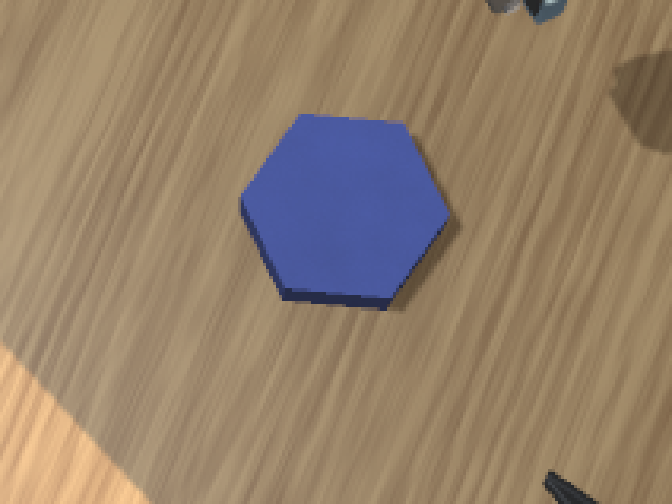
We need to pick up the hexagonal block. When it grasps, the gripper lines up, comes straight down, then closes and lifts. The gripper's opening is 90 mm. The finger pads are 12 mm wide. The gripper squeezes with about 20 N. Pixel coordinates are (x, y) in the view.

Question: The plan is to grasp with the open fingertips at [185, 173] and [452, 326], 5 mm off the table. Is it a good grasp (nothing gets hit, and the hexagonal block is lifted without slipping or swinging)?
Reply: Yes
